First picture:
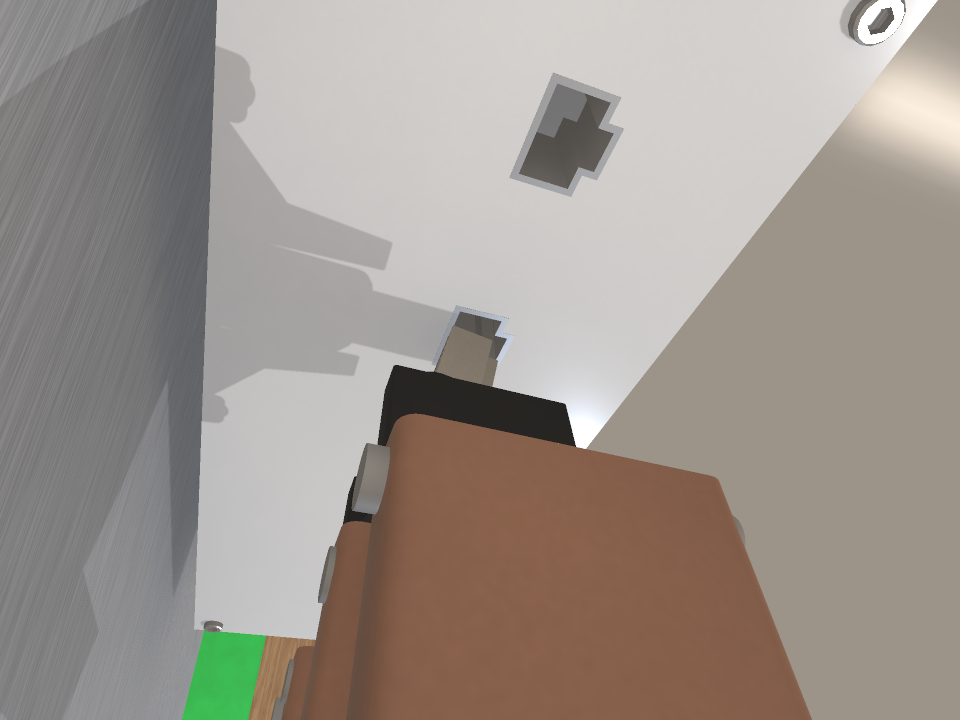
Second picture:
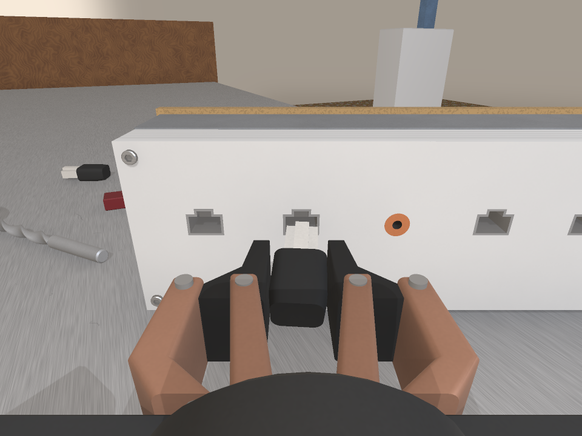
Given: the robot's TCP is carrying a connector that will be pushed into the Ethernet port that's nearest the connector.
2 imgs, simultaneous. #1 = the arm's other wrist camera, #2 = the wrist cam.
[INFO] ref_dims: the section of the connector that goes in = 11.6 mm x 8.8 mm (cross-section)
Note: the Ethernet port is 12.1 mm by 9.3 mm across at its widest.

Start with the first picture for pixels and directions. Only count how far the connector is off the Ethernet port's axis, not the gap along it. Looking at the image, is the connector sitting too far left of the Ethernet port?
Yes

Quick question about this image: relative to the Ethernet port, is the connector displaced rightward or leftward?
It's displaced leftward.

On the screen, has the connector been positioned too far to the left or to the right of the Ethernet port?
It has been positioned too far to the left.

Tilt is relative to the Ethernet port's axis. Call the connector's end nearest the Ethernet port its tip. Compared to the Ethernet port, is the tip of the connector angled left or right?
Right.

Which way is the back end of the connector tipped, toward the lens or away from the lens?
Toward the lens
